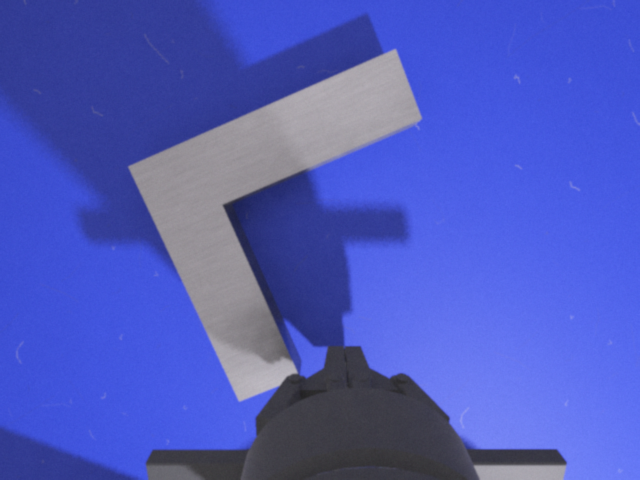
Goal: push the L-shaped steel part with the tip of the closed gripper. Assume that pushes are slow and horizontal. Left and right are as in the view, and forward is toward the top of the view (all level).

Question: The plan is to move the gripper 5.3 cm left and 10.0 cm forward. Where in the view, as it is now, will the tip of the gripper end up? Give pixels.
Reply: (219, 135)

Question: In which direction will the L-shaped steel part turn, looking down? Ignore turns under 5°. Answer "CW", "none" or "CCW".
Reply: none
